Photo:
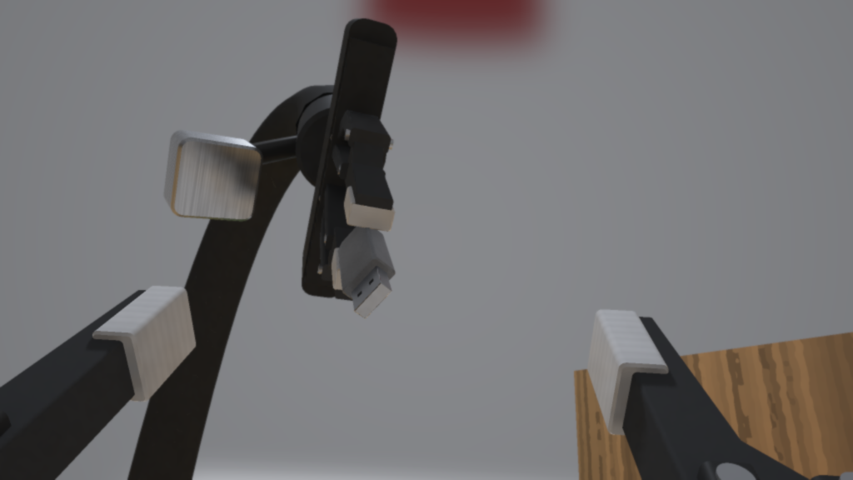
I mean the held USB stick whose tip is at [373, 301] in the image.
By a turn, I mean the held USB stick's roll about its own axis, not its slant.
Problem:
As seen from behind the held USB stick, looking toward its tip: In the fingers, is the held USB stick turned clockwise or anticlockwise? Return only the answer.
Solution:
anticlockwise
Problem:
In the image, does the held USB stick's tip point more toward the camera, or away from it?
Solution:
toward
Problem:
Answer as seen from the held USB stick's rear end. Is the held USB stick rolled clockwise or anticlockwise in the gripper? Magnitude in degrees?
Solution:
anticlockwise, 29°
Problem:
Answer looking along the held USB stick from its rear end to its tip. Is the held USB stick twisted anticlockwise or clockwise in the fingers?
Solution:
anticlockwise
